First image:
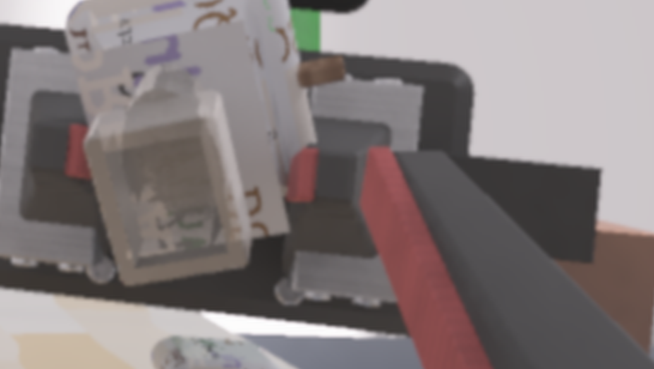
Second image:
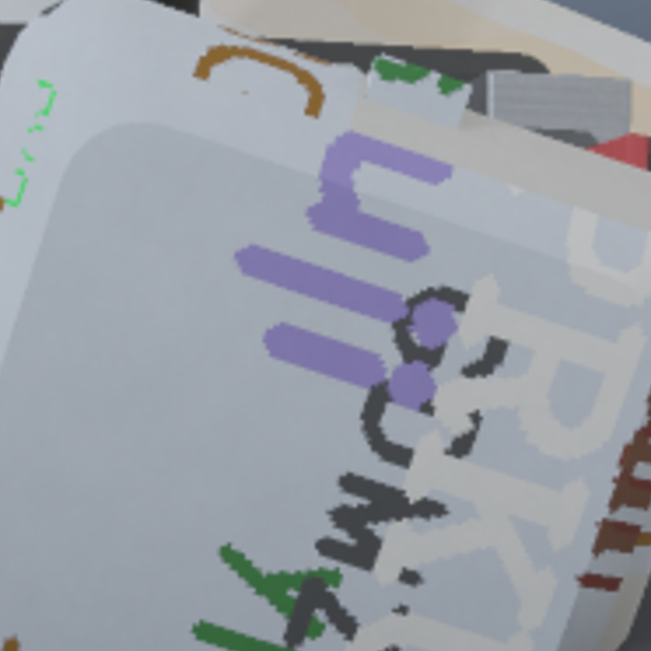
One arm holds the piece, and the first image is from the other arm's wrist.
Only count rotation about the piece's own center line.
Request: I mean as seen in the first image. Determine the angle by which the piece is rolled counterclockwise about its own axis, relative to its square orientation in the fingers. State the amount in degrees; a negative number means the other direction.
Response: +18
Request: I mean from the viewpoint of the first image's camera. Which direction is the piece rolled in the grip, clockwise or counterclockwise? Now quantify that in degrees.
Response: counterclockwise, 18°
